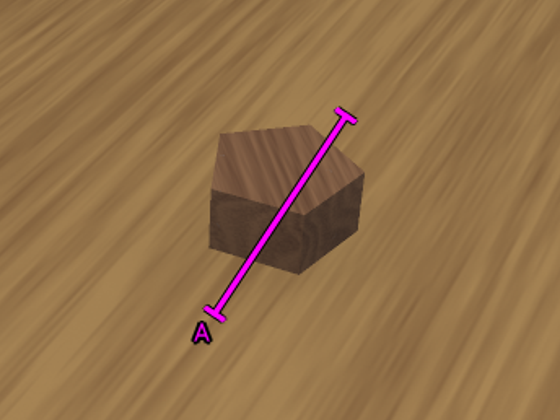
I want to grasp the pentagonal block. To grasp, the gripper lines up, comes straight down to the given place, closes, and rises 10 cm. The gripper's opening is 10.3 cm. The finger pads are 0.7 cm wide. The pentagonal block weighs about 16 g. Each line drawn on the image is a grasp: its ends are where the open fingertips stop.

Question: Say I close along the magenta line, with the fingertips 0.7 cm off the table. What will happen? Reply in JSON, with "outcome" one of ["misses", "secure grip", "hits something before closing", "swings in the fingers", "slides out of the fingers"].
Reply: {"outcome": "secure grip"}
